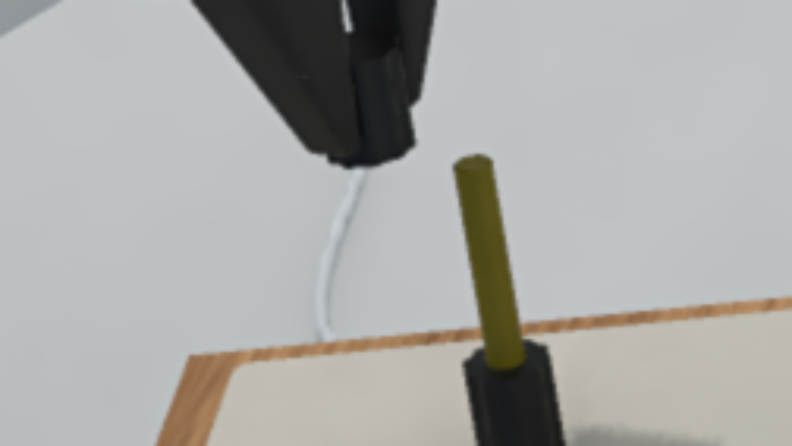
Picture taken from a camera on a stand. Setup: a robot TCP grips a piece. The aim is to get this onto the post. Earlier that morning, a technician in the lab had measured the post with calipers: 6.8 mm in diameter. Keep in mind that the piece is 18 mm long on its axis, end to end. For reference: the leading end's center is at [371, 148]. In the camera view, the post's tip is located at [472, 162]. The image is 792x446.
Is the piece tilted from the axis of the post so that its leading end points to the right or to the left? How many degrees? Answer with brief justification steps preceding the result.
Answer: Leading end at [371, 148]
10 mm back along its center line: [361, 94]
If it were straight, that would be at [361, 94]
The difference has a component of 0.0 px to the left
At about 6.13 px/mm, that's 0.0 / 6.13 = 0.0 mm
Its rear end leans asin(0.0 / 10) = 0° that way
Answer: 0°

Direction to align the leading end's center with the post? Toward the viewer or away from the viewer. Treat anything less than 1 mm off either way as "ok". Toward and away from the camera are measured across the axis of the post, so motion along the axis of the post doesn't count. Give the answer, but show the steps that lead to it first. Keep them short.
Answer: Leading end at [371, 148], post at [472, 162]
Gap along the axis ≈ 6.9 mm
Pushed straight on, it lands at [377, 185]
Its miss has a component of 6.2 px toward the viewer
Scale that way ≈ 2.48 px/mm
Offset = 6.2 / 2.48 = 2.5 mm
Answer: away

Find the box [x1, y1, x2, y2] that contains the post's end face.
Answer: [455, 154, 489, 169]

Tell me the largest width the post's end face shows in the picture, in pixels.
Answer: 35

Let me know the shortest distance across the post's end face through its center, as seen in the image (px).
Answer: 14
